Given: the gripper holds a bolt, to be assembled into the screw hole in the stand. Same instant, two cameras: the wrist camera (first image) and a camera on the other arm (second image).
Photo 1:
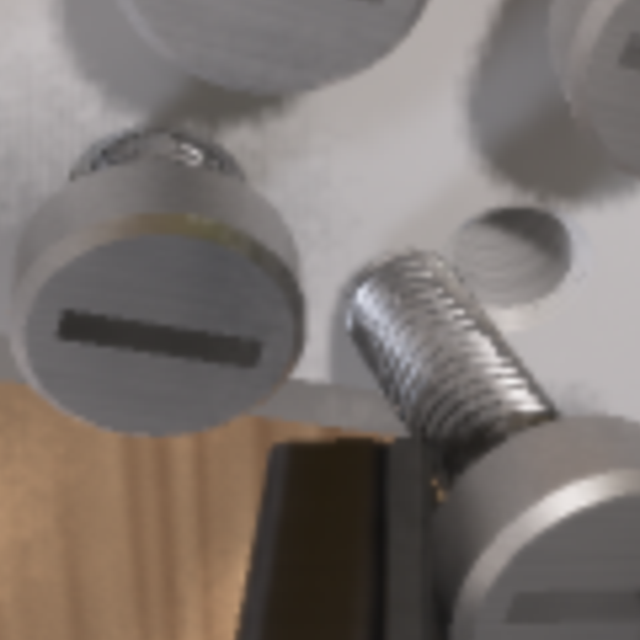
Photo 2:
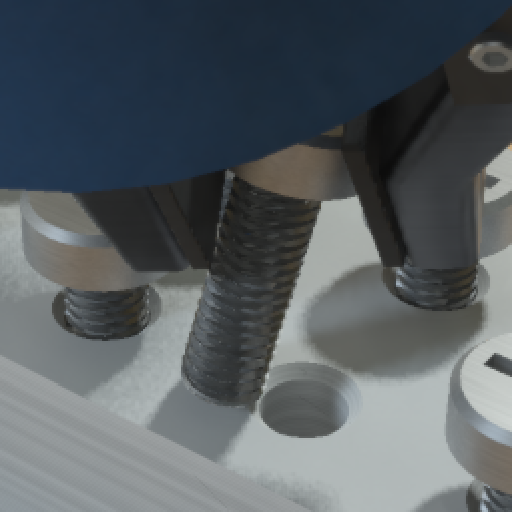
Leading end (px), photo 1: (401, 300)
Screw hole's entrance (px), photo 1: (515, 269)
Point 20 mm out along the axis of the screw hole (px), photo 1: (567, 434)
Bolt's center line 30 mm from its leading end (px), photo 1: (550, 526)
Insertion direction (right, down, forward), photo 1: [-0.24, -0.62, 0.75]
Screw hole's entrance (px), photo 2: (304, 399)
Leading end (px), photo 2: (221, 381)
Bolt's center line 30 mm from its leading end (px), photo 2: (287, 157)
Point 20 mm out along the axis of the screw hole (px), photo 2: (311, 254)
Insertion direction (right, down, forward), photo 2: [-0.01, 0.80, 0.60]
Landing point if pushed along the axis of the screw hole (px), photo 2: (221, 389)
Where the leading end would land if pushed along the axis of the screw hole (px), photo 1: (399, 292)
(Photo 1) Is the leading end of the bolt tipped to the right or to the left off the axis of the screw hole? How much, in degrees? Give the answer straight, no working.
Left, 12.5 degrees
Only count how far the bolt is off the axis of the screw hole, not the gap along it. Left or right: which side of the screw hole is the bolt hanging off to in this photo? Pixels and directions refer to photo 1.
left
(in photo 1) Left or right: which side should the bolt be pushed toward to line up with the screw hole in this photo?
right
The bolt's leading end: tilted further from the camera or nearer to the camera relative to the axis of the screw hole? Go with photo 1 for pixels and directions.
Further
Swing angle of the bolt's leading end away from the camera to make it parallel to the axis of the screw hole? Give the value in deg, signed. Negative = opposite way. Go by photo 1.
-3.4
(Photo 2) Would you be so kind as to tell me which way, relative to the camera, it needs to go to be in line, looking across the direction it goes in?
Toward the camera
